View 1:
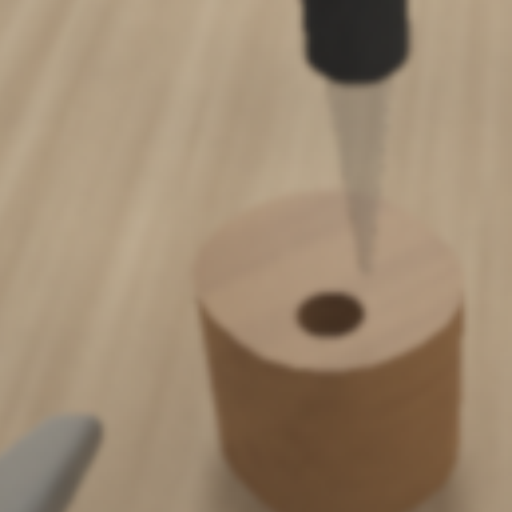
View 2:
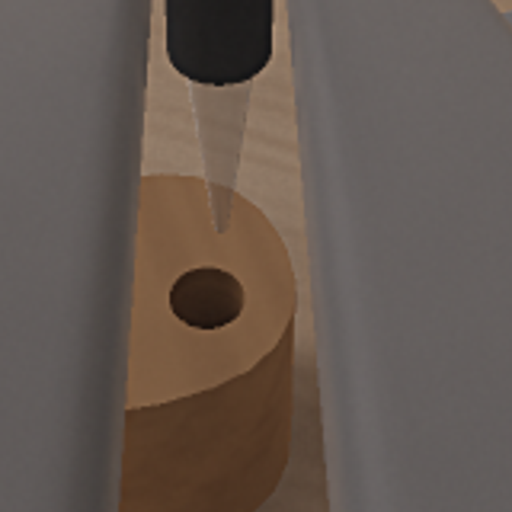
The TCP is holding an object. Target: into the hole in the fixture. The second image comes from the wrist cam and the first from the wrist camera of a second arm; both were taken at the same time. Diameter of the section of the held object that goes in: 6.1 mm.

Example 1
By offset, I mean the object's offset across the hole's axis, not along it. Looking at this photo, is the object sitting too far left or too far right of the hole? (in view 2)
It's sitting too far right.
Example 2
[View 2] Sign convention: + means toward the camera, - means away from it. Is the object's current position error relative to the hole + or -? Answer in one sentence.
The error is -.
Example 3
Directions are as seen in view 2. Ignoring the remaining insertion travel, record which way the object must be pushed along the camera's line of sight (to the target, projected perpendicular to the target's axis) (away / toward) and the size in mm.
Toward, 3.4 mm
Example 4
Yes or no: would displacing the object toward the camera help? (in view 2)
Yes
